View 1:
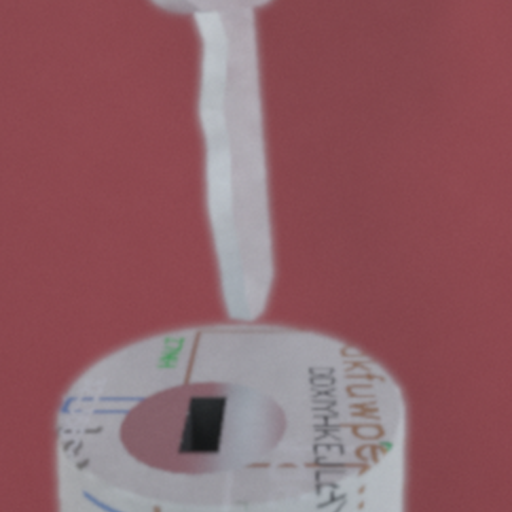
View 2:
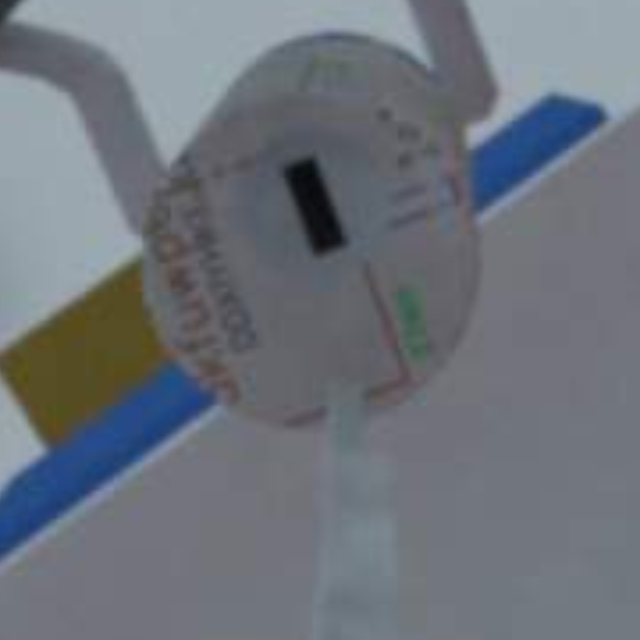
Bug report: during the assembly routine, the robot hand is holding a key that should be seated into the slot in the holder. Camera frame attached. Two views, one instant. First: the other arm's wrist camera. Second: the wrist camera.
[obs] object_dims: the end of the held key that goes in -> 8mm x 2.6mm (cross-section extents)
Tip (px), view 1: [246, 314]
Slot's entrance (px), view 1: [203, 423]
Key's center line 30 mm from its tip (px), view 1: [223, 25]
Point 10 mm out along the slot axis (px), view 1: [202, 311]
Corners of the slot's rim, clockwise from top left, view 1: [190, 397], [227, 397], [219, 454], [177, 454]
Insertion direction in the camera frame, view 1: [0.00, 0.99, 0.15]
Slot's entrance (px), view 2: [314, 206]
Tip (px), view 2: [345, 394]
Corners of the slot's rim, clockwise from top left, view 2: [280, 167], [314, 154], [348, 244], [314, 257]
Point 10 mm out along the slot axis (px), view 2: [303, 241]
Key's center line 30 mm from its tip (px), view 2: [343, 581]
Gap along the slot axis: 2.7 mm
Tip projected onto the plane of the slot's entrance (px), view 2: [347, 381]
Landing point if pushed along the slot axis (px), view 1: [246, 339]
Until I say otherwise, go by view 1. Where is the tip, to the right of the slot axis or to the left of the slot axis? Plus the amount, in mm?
Right, 4.1 mm
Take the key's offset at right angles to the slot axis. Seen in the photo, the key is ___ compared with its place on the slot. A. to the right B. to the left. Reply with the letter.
A
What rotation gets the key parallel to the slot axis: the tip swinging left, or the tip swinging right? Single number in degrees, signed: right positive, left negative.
-4
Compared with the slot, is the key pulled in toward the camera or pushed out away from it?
Pushed out
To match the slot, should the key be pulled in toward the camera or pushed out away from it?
Pulled in
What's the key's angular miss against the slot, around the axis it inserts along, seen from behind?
26 degrees clockwise
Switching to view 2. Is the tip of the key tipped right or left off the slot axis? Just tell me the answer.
Left
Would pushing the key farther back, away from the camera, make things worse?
Yes
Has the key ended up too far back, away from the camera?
Yes
